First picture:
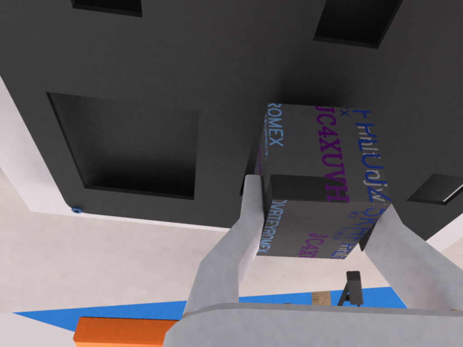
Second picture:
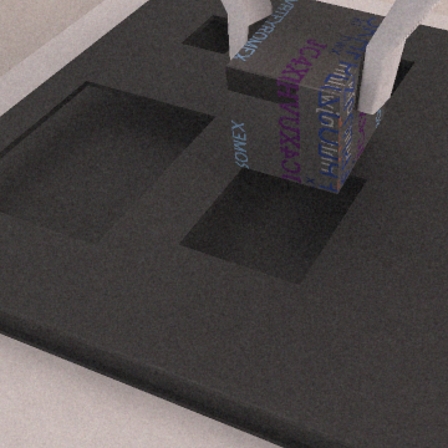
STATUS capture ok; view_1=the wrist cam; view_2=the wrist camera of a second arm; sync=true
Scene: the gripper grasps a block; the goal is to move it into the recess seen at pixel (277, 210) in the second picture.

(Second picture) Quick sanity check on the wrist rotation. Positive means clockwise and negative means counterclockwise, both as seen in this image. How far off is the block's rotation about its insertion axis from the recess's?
-3°

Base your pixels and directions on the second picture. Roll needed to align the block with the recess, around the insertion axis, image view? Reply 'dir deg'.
cw 3

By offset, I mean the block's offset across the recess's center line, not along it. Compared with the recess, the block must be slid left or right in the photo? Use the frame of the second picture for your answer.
Left

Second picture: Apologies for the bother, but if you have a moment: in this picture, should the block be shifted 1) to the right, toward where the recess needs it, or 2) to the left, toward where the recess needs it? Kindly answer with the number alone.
2

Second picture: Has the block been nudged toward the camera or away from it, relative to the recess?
Away from it

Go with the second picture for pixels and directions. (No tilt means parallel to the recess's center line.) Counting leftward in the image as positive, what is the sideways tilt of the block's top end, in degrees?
-2°
